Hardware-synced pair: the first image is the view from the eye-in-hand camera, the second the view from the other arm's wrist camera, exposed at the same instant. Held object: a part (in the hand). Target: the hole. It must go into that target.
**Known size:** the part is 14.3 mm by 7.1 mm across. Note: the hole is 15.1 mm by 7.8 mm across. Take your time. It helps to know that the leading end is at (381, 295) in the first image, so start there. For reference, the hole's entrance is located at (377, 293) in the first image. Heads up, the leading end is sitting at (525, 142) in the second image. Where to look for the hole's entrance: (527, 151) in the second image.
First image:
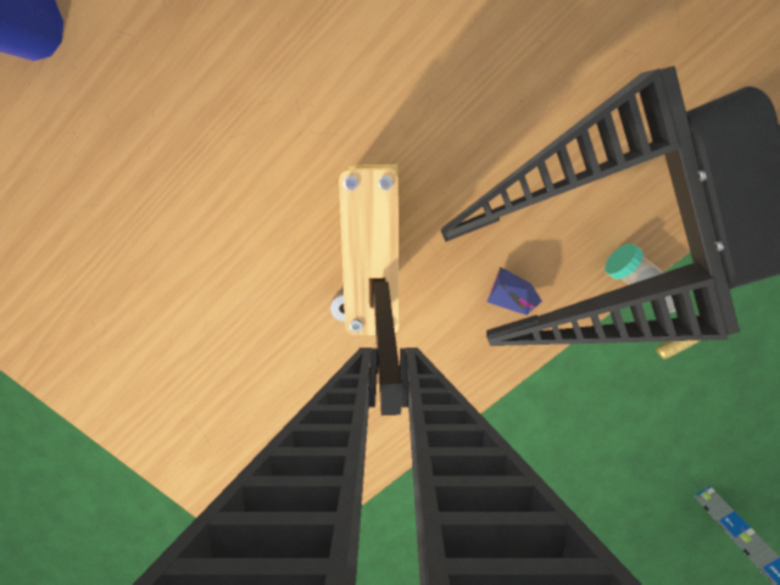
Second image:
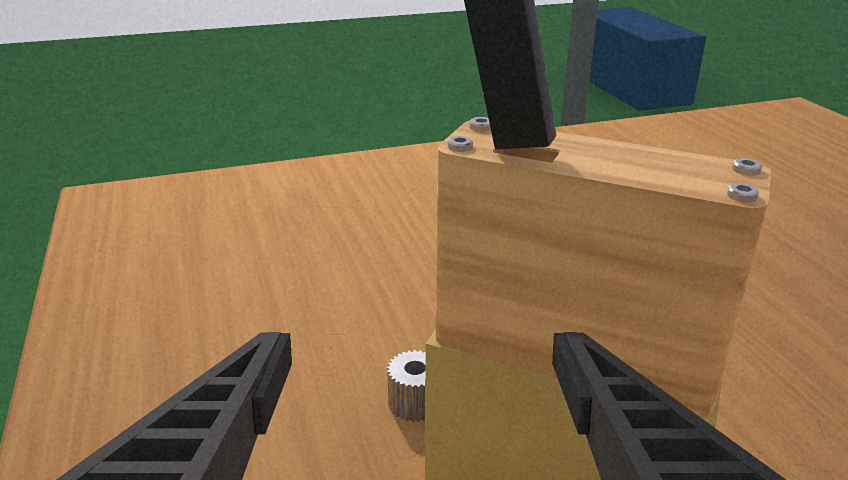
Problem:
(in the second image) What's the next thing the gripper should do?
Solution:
Swing the part's tail end 14° right, pivoting on its leading end. Move the part 0.1 cm right and 0.2 cm away from the camera. Then guide it straight in.
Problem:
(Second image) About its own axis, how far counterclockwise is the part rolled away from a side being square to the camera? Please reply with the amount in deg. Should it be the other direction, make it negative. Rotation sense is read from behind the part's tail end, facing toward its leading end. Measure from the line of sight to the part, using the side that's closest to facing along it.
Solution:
-22
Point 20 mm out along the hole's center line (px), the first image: (376, 306)
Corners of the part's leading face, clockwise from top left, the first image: (373, 282), (388, 281), (388, 307), (373, 307)
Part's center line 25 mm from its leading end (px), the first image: (384, 324)
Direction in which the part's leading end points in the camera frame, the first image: [-0.07, -0.50, 0.86]
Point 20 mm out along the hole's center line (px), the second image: (533, 74)
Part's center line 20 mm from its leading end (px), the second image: (511, 64)
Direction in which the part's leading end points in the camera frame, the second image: [0.23, 0.86, 0.45]
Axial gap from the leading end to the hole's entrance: 0.3 cm
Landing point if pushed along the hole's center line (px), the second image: (524, 153)
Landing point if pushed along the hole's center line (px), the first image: (381, 293)
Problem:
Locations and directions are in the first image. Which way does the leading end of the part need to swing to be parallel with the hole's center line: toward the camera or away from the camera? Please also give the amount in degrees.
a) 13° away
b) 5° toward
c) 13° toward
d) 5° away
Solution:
a
